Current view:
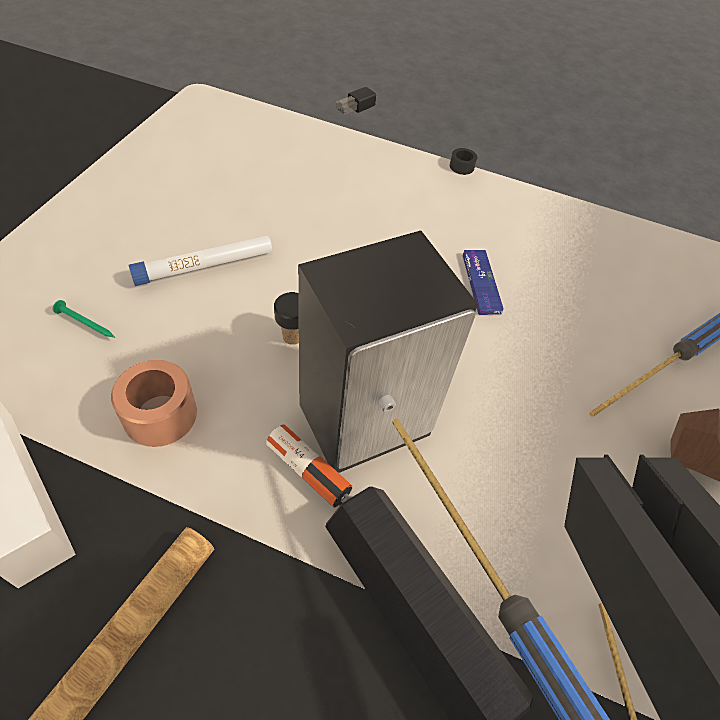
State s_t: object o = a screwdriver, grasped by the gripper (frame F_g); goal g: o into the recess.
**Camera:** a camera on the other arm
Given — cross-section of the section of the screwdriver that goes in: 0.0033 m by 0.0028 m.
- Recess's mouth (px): (389, 408)
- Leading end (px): (395, 420)
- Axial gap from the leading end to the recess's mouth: 6.3 mm
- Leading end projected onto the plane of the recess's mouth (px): (388, 409)
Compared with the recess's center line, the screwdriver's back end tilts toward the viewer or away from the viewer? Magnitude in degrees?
5 deg toward
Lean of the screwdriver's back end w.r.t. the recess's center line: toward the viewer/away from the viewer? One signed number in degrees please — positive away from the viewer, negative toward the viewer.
-5
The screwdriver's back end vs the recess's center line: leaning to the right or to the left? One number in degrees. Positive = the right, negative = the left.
2
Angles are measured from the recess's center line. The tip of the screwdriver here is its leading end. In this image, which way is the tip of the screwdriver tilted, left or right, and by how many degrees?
Left, 2 degrees
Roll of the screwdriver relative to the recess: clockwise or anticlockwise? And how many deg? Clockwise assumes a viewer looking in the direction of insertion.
Unclear from this view: probably between 18 deg clockwise and 44 deg anticlockwise. I'd look again from closer, or from another side.
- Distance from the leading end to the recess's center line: 0.8 mm
